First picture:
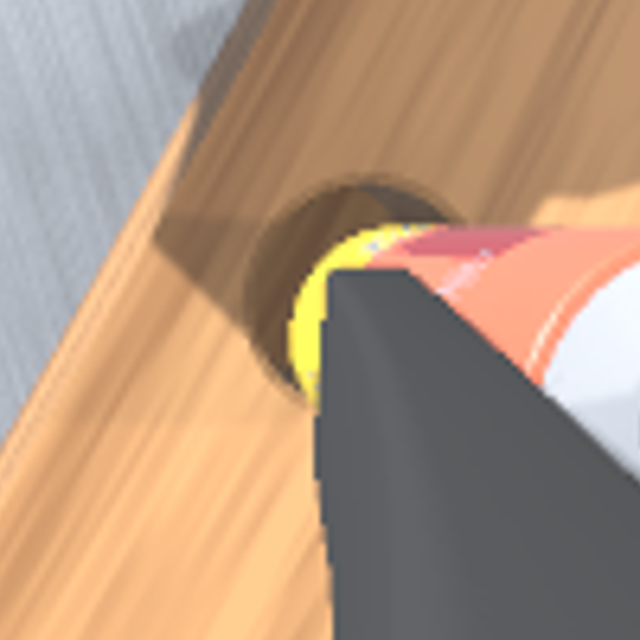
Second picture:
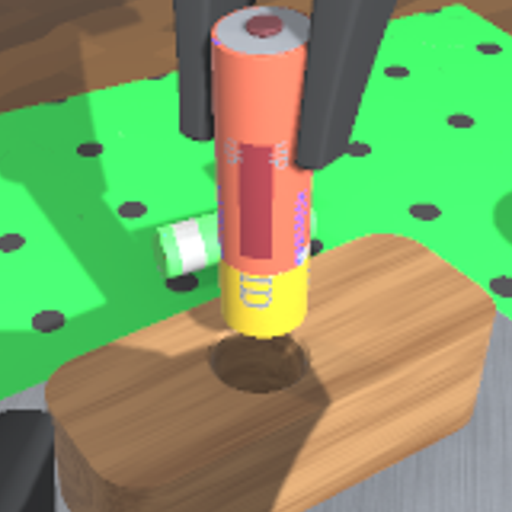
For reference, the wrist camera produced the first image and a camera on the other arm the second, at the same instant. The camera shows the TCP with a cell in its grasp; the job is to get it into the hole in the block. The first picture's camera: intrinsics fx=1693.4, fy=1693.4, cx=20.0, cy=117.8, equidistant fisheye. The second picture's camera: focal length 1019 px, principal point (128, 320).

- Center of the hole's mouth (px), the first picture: (367, 299)
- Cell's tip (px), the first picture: (397, 336)
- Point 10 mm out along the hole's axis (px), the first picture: (391, 310)
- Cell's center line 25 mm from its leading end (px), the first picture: (477, 360)
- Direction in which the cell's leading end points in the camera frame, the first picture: [0.00, 0.06, 1.00]
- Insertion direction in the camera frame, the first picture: [0.00, 0.01, 1.00]
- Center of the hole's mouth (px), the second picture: (258, 356)
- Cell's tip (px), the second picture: (263, 308)
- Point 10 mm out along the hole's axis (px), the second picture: (259, 322)
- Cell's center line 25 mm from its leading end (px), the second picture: (263, 215)
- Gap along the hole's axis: 12.3 mm
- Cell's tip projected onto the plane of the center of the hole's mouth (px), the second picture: (262, 351)
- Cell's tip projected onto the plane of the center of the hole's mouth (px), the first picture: (367, 321)

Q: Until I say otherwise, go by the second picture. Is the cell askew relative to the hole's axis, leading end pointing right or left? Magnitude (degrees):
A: 1° right

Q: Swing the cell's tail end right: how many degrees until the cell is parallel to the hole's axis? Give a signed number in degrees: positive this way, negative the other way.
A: 1

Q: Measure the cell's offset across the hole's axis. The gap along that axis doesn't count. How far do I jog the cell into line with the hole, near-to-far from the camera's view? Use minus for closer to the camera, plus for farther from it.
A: -1.8 mm

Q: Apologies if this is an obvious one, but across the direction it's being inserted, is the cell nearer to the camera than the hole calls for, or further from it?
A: further

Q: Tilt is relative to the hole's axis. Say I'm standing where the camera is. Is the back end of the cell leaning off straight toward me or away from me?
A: Toward

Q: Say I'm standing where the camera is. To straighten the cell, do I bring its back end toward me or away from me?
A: Away

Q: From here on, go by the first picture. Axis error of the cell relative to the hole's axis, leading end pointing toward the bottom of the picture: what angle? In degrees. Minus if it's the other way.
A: 3

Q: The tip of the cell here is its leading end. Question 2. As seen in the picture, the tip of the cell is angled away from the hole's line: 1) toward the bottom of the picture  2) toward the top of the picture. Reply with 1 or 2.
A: 1
